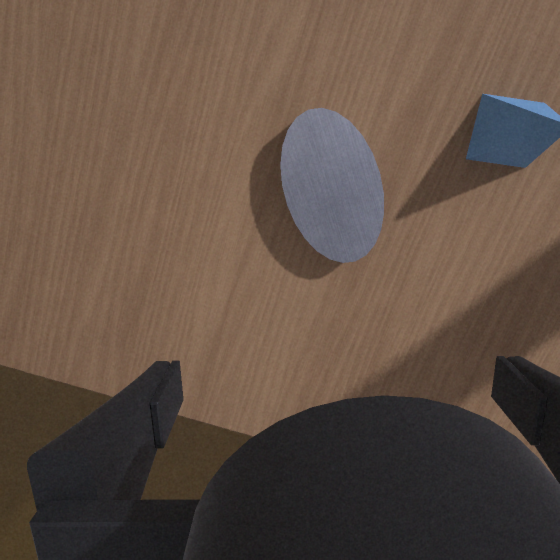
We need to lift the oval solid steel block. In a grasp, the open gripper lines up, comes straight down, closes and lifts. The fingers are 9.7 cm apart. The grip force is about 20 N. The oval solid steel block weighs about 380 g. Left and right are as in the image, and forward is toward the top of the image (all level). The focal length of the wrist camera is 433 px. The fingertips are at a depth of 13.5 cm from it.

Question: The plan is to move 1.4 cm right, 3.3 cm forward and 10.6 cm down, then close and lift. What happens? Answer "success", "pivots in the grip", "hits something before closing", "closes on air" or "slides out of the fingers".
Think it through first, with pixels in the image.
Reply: Open fingertips: (250, 222) and (436, 218)
Their height above the table: 1.0 cm
Way in: clear.
The fingers overlap it by 0.7 cm from their tips.
Width at the pads: 4.7 cm
Once gripped, the pads press on it about 10° from head-on.
Weight: about 380 g
Center of mass: (331, 187), 1.7 cm horizontally from the middle of where it's gripped
The pads can hold that.
Answer: success
